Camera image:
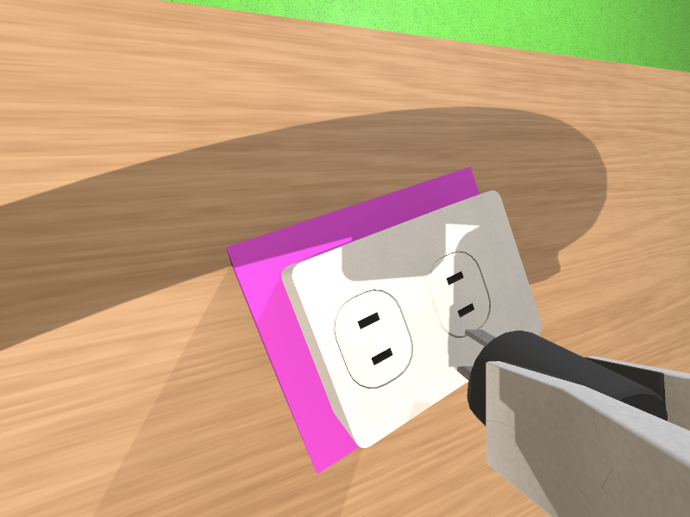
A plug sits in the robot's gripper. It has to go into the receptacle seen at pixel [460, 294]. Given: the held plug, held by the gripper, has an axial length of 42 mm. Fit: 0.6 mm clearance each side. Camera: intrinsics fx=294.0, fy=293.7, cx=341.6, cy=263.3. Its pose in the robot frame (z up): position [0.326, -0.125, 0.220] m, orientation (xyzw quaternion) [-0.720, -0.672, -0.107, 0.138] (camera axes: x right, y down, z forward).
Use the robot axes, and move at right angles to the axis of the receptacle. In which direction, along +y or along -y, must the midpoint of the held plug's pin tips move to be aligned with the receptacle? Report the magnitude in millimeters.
8.0 mm +y
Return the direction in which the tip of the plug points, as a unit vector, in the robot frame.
[-0.25, 0.08, -0.97]
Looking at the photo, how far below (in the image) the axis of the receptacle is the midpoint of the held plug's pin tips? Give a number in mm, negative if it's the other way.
18.1
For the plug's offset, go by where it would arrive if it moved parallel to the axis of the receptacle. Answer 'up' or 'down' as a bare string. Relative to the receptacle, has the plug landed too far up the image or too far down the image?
down
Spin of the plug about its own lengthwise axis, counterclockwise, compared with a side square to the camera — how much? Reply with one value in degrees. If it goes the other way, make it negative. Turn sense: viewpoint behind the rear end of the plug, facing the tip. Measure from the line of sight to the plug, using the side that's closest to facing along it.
29
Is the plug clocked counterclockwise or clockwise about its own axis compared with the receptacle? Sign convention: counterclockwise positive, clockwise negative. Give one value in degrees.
-24
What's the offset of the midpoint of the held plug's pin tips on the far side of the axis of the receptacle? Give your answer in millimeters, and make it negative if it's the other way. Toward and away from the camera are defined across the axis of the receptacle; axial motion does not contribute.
-3.4
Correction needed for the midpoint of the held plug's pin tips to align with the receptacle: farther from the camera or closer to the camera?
farther
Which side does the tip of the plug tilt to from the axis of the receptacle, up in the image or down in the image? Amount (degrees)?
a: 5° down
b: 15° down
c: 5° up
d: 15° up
d
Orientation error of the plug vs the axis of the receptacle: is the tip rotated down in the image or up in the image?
up
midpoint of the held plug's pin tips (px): (468, 349)
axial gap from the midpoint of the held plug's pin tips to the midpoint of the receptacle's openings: 10.4 mm
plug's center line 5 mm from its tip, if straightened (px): (480, 353)
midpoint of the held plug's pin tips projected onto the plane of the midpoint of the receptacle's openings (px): (446, 343)
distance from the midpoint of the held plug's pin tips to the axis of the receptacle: 18.5 mm
